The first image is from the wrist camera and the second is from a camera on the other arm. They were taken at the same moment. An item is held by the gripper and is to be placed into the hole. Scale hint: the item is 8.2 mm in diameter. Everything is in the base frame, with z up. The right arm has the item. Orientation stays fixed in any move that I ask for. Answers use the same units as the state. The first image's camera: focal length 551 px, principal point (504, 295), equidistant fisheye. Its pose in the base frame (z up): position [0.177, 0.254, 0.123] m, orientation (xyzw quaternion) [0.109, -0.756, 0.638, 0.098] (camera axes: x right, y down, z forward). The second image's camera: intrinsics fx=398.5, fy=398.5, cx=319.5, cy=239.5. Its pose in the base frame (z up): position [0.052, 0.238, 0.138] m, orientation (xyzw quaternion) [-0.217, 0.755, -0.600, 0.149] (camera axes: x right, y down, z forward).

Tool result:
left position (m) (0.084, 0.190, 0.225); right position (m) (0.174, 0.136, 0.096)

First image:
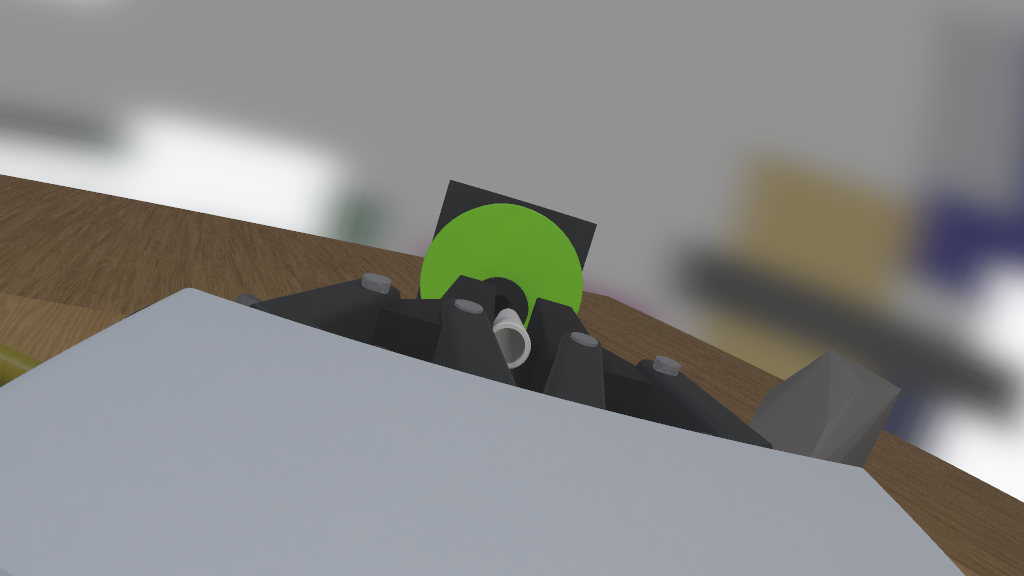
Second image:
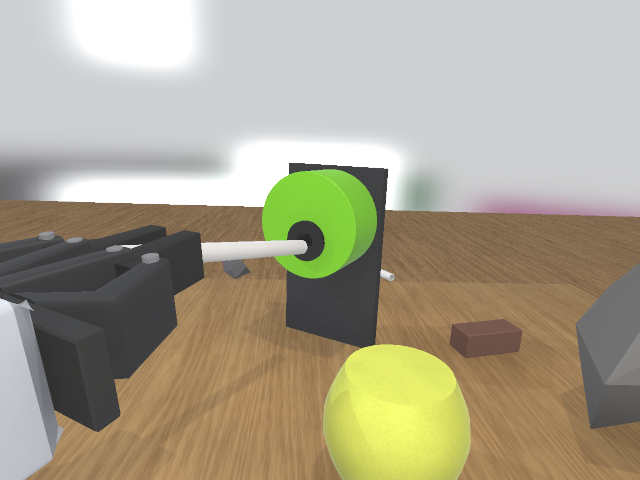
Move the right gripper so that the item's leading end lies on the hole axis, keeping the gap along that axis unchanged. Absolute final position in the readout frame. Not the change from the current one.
(0.179, 0.136, 0.096)
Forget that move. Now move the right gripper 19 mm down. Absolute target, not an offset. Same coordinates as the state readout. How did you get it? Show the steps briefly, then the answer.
Now at (0.174, 0.136, 0.096)
Move by (0.000, 0.000, -0.019)
x: 0.174 + 0.000 = 0.174
y: 0.136 + 0.000 = 0.136
z: 0.096 - 0.019 = 0.077
So: (0.174, 0.136, 0.077)
